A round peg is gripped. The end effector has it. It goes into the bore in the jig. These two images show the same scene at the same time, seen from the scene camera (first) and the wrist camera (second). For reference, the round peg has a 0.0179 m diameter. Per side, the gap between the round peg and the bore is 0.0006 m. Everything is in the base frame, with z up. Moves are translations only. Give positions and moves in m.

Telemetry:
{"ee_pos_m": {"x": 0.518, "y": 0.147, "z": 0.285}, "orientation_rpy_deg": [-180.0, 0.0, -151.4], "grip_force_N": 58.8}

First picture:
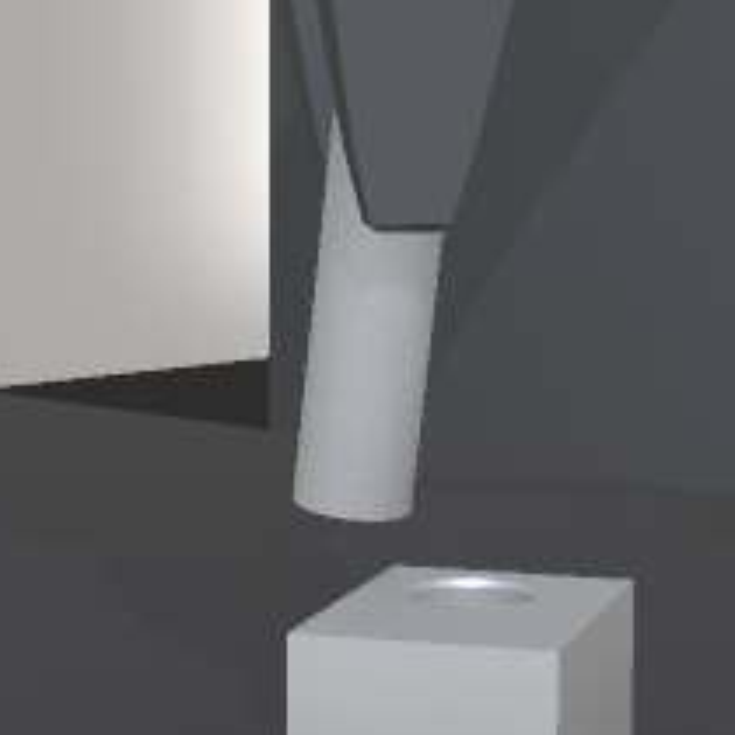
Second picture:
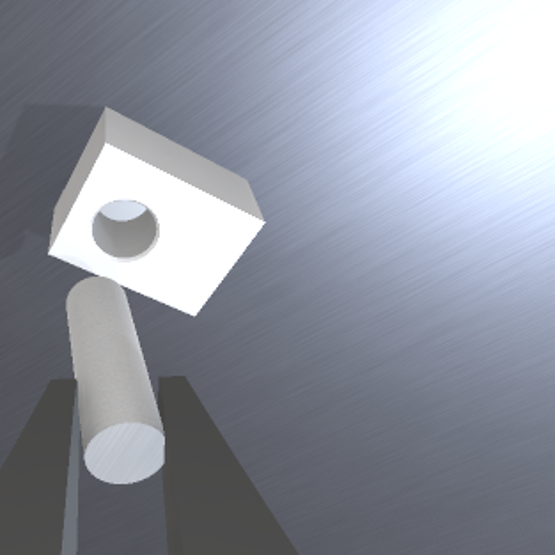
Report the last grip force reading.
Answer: 58.8 N
